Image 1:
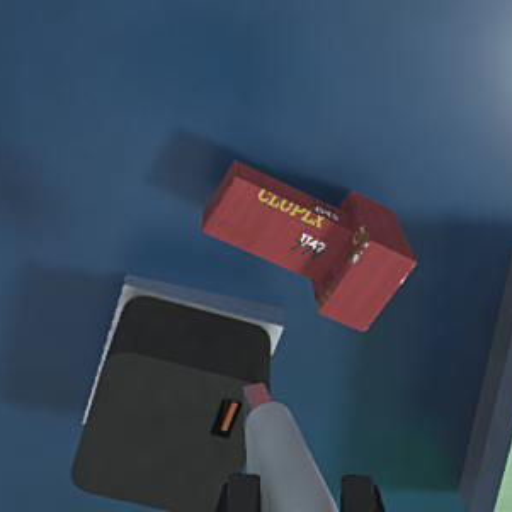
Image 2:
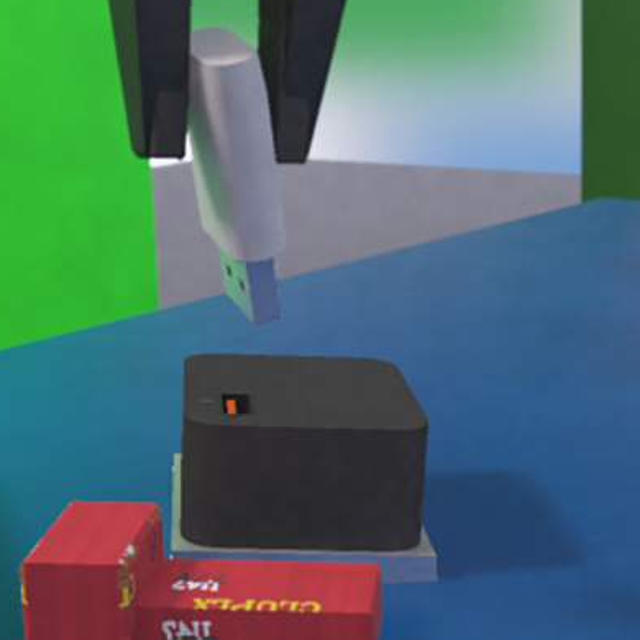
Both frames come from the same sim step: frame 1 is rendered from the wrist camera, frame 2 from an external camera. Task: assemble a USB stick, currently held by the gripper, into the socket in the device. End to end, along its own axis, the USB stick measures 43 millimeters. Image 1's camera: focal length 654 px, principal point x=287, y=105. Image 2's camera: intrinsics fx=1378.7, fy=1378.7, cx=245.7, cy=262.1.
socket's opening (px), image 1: x=225, y=418
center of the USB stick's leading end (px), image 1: x=254, y=411
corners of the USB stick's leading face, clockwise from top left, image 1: x=242, y=386, x=263, y=382, x=266, y=436, x=244, y=440
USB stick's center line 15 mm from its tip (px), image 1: x=273, y=457
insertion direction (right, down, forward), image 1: [-0.01, -0.35, 0.94]
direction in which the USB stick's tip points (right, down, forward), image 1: [-0.28, -0.11, 0.95]
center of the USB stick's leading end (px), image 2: x=253, y=305
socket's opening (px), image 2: x=236, y=403
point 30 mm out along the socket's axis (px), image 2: x=243, y=238
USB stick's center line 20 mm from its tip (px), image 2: x=236, y=190
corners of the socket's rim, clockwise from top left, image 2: x=221, y=393, x=249, y=394, x=252, y=414, x=223, y=413
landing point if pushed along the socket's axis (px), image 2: x=247, y=454
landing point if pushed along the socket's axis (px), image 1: x=257, y=331
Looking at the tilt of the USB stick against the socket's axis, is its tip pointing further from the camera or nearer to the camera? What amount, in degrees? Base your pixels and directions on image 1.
15° further
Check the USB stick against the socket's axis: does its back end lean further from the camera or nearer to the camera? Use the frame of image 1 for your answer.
nearer
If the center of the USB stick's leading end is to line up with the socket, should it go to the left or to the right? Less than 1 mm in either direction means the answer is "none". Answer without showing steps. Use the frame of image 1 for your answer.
left
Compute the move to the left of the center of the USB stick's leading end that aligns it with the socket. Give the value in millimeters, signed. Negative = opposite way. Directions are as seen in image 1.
6.3
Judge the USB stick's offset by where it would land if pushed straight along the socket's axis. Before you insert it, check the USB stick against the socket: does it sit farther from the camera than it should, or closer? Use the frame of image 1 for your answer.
Closer
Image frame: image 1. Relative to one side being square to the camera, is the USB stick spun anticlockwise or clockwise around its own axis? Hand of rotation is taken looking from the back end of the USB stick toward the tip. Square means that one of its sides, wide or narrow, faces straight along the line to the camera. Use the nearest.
clockwise
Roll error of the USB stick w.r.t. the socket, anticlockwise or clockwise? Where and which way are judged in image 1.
anticlockwise
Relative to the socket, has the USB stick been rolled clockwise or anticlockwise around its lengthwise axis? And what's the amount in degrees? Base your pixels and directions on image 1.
19° anticlockwise
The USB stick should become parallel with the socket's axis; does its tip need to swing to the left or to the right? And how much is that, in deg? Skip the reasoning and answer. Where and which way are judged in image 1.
14° right
